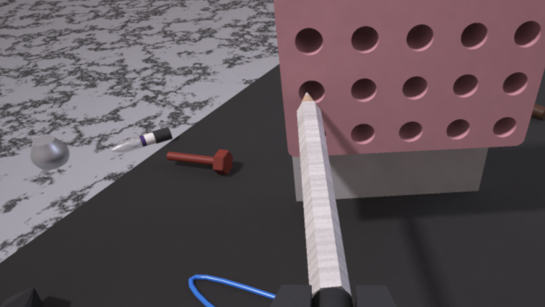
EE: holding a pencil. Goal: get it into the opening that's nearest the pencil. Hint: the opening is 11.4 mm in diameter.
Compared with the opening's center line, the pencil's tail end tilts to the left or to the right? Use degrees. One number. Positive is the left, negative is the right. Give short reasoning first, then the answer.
Leading end at (306, 93)
50 mm back along its center line: (314, 161)
If it were straight, that would be at (308, 161)
The difference has a component of 6.7 px to the right
At about 2.96 px/mm, that's 6.7 / 2.96 = 2.3 mm
Its tail end leans asin(2.3 / 50) = 3° that way, so its leading end points to the left
Answer: -3
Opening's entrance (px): (311, 92)
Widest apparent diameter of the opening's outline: 26 px
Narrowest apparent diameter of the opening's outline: 23 px
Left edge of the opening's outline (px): (298, 92)
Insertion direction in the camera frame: [-0.08, -0.57, 0.82]

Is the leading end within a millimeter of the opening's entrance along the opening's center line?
Yes
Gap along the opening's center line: 0.2 mm
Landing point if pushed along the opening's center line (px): (306, 93)
